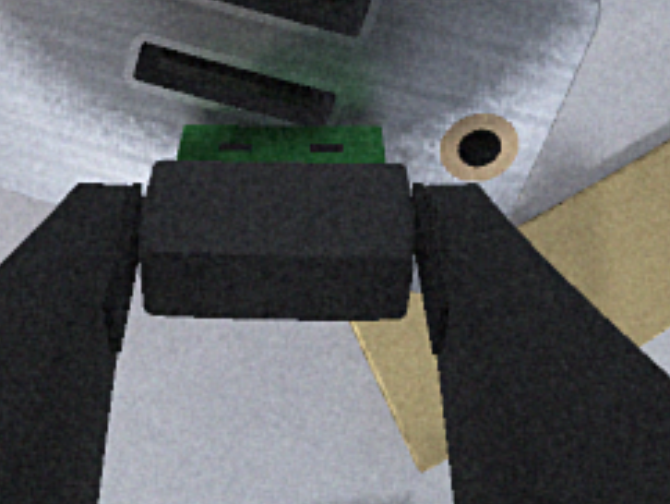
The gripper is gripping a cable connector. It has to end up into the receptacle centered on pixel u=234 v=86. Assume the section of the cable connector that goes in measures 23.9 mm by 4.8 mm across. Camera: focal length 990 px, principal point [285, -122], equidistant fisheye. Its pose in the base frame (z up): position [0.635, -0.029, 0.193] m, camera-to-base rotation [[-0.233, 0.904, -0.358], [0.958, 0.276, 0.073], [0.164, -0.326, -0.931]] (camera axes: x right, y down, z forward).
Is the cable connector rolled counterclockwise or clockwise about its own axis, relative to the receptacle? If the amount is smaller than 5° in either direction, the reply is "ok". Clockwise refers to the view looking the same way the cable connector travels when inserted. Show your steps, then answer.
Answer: Across its leading end, its midline runs from [184, 140] to [380, 142]
Matched to the receptacle, that would run from [187, 115] to [375, 166]
So it's rolled about 17° counterclockwise
Answer: counterclockwise

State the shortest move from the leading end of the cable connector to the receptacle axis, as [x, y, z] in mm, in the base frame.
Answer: [-3.4, -7.3, 2.5]

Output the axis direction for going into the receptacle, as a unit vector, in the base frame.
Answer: [-0.60, 0.00, -0.80]

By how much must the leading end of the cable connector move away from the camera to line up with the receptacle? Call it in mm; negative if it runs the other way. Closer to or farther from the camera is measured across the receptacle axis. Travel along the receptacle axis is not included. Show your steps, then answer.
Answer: Leading end at [282, 142], receptacle at [234, 86]
Gap along the axis ≈ 2.8 mm
Pushed straight in, it lands at [282, 130]
Its miss has a component of 40.6 px away from the camera
Scale that way ≈ 7.04 px/mm
Offset = 40.6 / 7.04 = 5.8 mm
Answer: -5.8

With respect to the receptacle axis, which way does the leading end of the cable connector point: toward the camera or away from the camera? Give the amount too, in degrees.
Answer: away, 2°

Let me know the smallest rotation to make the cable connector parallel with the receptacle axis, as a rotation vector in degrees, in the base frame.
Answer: [-1, 2, 1]

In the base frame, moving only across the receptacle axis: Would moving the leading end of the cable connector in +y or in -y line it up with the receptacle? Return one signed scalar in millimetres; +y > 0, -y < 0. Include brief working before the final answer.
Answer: Move right ≈ -6.2 mm, along [-0.18, 0.98, 0.13]
Move away from the camera ≈ -5.8 mm, along [0.78, 0.22, -0.58]
y: -6.2 × 0.98 + -5.8 × 0.22 = -7.4 mm
Answer: -7.4
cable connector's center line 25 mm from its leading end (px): [275, 263]
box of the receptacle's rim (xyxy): [132, 40, 337, 130]
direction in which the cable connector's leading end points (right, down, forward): [0.02, -0.24, 0.97]
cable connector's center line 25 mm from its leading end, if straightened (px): [280, 270]
